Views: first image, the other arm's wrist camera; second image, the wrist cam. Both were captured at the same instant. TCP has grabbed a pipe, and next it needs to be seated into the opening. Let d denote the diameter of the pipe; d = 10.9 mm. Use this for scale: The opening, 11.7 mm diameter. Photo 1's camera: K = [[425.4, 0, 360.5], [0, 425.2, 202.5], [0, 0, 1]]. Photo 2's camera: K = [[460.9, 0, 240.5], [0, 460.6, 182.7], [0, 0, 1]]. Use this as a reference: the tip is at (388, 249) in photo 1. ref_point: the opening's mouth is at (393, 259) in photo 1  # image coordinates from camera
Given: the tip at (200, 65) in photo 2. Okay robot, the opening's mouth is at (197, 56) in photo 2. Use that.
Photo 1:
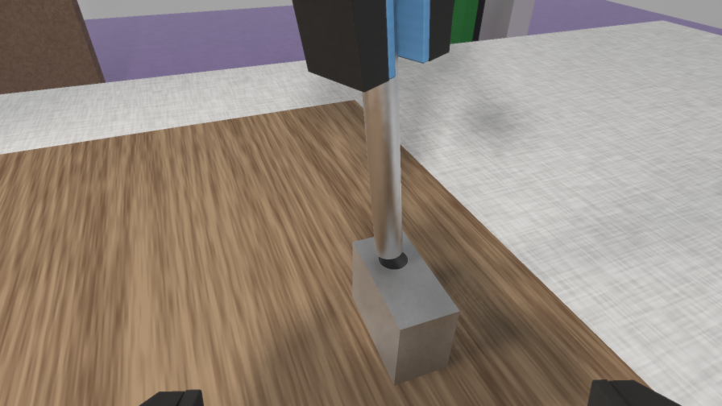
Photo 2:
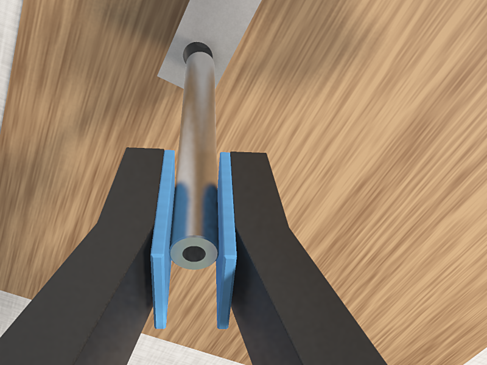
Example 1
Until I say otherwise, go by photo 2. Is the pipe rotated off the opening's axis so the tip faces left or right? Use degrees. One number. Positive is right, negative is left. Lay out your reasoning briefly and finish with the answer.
Tip at (200, 65)
50 mm back along its center line: (197, 135)
If it were straight, that would be at (181, 129)
The difference has a component of 17.4 px right
At about 3.38 px/mm, that's 17.4 / 3.38 = 5.1 mm
Its tail end leans asin(5.1 / 50) = 6° that way, so its tip points left
Answer: -6

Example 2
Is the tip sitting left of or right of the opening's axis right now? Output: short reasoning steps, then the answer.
Tip at (200, 65), opening at (197, 56)
Gap along the axis ≈ 5.4 mm
Pushed straight in, it lands at (201, 60)
Its miss has a component of 4.9 px right
Scale that way ≈ 2.58 px/mm
Offset = 4.9 / 2.58 = 1.9 mm
Answer: Right

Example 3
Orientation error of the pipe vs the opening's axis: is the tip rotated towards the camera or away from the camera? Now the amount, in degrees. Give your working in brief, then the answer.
If it were straight, the pipe would be seen about 23° from end-on
It's seen about 24° from end-on
Its tail end leans 24 - 23 = 1° away from the camera, so its tip points towards the camera
Answer: Towards, 1°
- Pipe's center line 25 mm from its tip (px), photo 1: (386, 199)
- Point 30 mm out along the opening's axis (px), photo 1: (398, 198)
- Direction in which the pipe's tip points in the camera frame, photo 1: [0.08, 0.78, 0.62]
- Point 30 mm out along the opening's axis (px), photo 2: (187, 88)
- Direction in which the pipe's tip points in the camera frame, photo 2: [-0.06, -0.62, 0.78]
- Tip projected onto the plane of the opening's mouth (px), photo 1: (388, 259)
